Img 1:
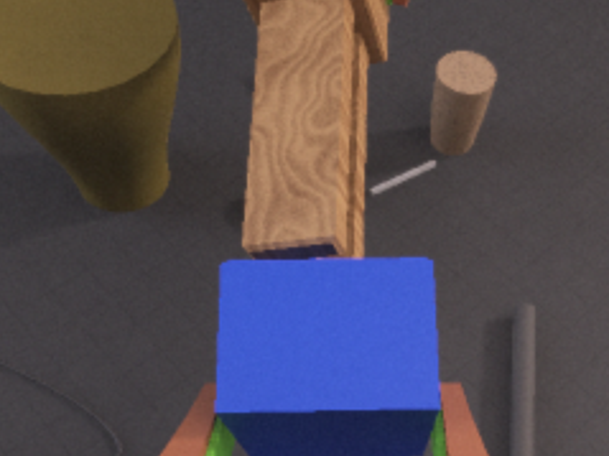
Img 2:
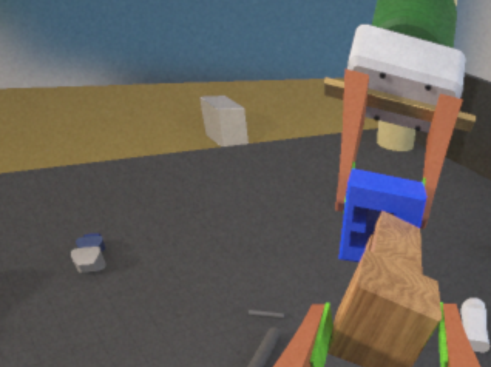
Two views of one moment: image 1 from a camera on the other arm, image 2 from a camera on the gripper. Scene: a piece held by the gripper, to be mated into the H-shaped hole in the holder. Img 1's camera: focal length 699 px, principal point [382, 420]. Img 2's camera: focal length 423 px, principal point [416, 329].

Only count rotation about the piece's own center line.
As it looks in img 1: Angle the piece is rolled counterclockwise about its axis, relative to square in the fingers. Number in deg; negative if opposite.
27
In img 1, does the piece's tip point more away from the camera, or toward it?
Toward
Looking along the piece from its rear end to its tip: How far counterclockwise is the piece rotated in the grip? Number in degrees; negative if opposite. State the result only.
-27
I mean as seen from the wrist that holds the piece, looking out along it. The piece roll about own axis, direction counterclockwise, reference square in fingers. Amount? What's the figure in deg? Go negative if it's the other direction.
-27
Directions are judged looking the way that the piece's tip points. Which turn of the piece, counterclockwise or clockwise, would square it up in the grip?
Counterclockwise
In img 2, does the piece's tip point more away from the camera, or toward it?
Away
